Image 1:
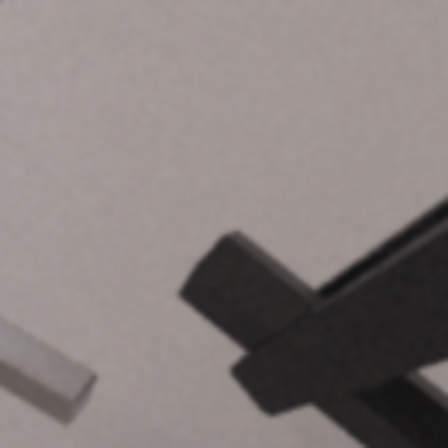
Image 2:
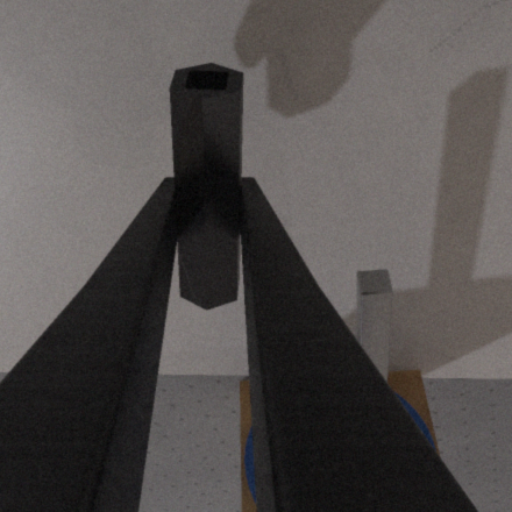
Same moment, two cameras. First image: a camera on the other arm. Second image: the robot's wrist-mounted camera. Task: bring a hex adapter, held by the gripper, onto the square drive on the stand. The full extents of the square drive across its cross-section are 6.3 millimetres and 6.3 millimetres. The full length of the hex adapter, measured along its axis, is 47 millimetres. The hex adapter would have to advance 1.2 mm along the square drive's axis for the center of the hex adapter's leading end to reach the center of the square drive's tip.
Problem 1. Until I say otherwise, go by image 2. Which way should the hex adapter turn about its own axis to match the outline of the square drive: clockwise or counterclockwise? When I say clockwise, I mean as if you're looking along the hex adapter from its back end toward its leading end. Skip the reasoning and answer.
Counterclockwise

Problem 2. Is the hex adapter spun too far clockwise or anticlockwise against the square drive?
clockwise

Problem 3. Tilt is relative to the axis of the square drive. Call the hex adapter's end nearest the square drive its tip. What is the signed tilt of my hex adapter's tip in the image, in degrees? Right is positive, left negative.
-7.2°

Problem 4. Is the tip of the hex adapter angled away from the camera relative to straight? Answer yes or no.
no
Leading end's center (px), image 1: (206, 261)
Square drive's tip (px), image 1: (83, 401)
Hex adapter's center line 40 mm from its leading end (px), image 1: (424, 435)
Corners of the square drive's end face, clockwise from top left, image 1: (99, 372), (90, 399), (67, 428), (75, 402)
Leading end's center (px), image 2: (210, 288)
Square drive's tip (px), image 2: (374, 280)
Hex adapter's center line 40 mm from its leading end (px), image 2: (207, 115)
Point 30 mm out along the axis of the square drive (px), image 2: (378, 165)
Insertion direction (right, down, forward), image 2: [0.13, 0.72, 0.68]
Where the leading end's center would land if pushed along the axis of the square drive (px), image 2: (211, 291)
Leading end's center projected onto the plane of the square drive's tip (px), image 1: (199, 258)

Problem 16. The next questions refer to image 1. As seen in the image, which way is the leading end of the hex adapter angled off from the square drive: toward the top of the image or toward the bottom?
top

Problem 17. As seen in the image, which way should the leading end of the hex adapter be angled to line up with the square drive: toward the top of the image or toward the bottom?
bottom
